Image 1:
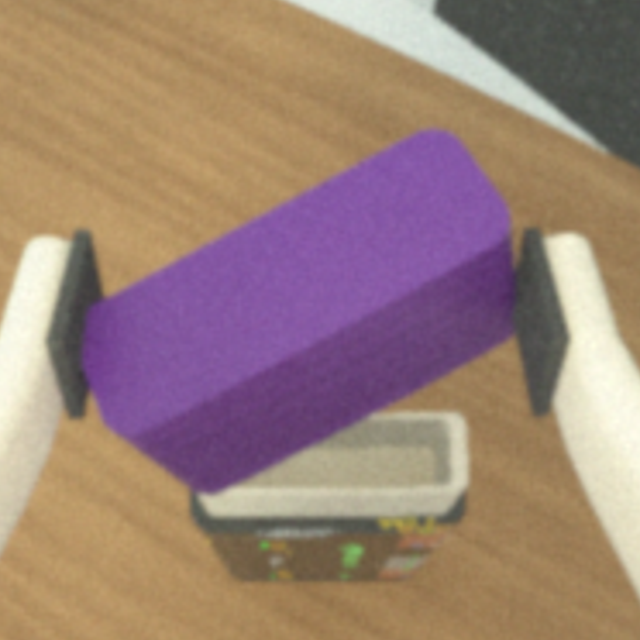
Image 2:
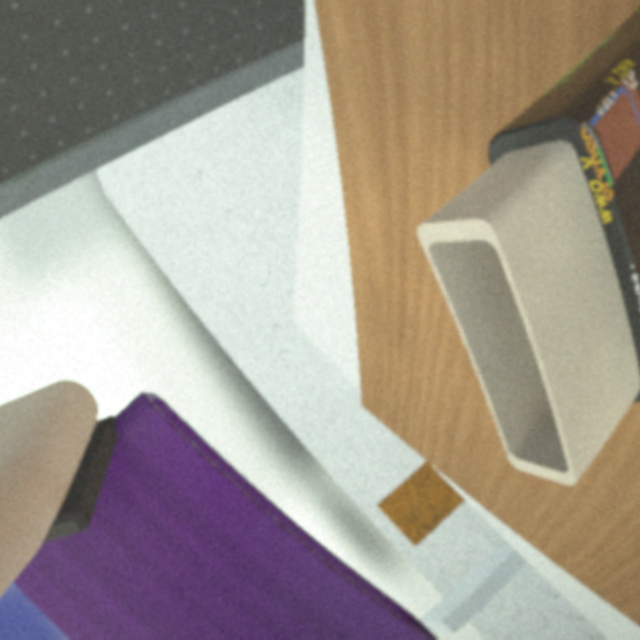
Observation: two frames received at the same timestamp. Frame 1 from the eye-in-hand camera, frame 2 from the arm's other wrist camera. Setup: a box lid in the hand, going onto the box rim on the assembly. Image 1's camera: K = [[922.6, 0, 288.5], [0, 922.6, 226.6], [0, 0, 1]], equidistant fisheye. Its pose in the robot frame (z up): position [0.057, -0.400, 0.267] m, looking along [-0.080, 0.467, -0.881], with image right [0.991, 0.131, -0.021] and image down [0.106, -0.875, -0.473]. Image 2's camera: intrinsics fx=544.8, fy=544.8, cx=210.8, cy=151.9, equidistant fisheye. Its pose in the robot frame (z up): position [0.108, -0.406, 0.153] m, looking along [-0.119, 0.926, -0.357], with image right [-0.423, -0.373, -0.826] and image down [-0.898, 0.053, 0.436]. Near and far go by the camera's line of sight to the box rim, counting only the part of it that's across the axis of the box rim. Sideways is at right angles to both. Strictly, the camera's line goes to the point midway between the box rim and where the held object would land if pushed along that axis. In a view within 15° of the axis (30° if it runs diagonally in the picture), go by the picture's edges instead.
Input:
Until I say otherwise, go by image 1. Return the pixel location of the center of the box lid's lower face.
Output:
(335, 366)

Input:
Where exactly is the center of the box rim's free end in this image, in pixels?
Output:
(330, 453)

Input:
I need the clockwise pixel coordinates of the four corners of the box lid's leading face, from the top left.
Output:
(152, 397), (465, 230), (531, 328), (195, 506)

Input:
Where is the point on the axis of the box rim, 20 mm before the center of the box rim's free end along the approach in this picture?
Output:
(333, 422)

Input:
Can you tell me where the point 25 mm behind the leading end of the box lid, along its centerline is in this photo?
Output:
(289, 285)

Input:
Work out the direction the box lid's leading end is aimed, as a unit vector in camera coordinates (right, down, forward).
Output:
[0.26, 0.50, 0.82]

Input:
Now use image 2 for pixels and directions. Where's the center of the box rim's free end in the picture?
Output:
(506, 368)

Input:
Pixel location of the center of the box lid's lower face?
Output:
(298, 529)

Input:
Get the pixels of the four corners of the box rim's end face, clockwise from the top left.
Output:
(412, 225), (488, 217), (577, 488), (511, 466)

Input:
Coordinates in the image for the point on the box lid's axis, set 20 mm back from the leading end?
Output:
(182, 630)

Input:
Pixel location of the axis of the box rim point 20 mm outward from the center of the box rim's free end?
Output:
(409, 464)

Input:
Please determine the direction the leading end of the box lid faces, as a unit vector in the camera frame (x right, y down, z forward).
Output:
[0.71, -0.64, 0.30]

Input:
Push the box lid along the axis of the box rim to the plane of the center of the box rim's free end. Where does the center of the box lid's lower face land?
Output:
(487, 364)

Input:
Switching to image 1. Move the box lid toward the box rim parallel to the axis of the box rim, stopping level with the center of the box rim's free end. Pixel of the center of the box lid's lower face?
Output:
(330, 433)

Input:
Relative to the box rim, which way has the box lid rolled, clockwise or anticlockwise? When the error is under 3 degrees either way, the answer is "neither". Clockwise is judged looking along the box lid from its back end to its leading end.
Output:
Anticlockwise

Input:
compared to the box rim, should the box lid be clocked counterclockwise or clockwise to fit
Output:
clockwise

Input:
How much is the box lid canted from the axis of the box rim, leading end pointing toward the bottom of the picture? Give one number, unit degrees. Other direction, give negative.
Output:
3

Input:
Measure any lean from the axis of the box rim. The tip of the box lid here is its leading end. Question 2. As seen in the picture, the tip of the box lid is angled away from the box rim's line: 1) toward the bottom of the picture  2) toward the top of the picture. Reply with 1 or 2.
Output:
1

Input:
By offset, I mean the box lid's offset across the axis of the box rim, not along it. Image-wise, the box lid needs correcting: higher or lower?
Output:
Lower

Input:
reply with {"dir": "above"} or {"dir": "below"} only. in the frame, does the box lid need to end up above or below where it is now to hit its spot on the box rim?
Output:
{"dir": "below"}

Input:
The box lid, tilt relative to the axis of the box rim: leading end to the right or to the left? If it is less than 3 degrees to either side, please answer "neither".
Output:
Right

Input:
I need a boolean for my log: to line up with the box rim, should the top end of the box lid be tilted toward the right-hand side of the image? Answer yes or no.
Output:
yes

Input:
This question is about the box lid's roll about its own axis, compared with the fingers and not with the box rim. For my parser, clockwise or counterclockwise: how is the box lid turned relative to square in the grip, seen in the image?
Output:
counterclockwise
